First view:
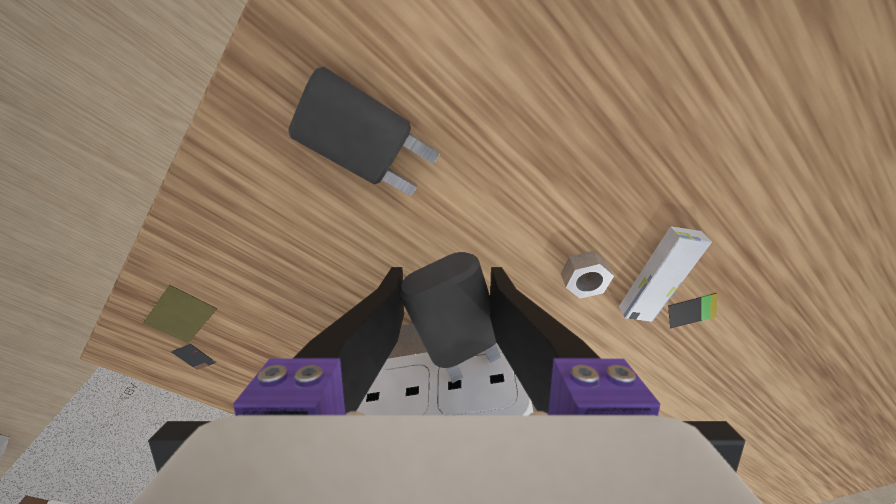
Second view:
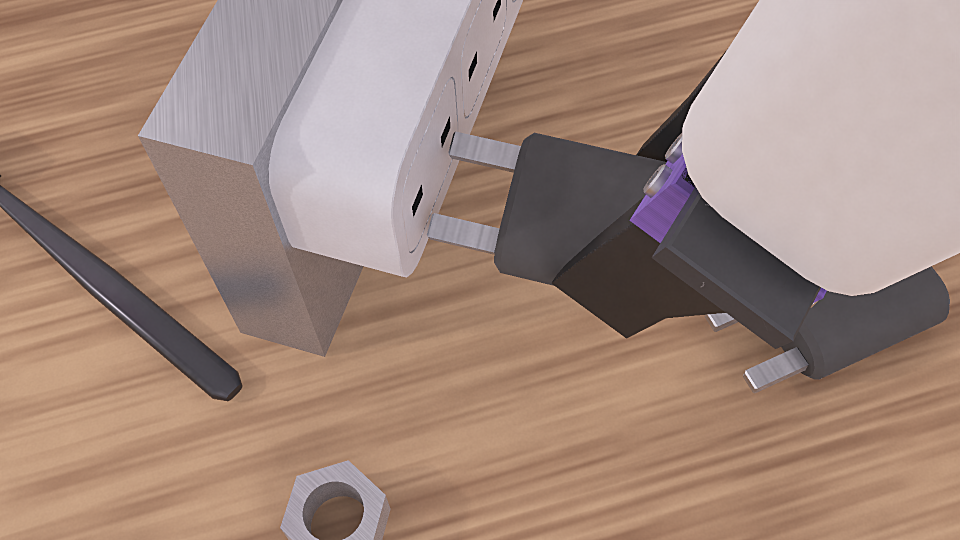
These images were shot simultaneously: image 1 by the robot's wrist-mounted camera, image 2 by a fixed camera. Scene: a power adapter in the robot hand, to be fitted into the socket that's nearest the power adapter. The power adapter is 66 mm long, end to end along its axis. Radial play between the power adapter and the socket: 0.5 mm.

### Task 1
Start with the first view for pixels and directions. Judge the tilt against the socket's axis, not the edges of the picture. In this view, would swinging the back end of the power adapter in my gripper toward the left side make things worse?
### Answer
Yes
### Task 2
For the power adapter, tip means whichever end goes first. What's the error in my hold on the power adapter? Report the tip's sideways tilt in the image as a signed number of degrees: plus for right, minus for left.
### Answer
2°
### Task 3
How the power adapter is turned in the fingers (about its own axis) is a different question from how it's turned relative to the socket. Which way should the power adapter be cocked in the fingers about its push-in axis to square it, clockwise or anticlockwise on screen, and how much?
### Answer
clockwise, 21°
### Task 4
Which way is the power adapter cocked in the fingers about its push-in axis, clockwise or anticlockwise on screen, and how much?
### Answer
anticlockwise, 21°
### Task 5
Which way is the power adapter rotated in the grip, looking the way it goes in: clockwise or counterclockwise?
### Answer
counterclockwise
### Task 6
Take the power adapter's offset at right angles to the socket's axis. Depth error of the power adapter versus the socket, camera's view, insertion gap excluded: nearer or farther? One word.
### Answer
farther
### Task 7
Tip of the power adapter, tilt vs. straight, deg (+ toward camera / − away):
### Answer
3°
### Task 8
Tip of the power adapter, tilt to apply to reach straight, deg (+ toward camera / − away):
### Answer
-3°
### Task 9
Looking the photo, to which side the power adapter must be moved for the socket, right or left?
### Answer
Left
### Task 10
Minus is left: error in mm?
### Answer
2 mm
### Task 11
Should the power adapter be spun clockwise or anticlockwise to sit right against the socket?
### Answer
clockwise
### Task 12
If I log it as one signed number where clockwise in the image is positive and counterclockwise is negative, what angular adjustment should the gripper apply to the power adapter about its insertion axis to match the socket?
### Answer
21°
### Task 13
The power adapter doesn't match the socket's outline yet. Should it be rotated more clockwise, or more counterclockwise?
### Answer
It should be rotated more clockwise.
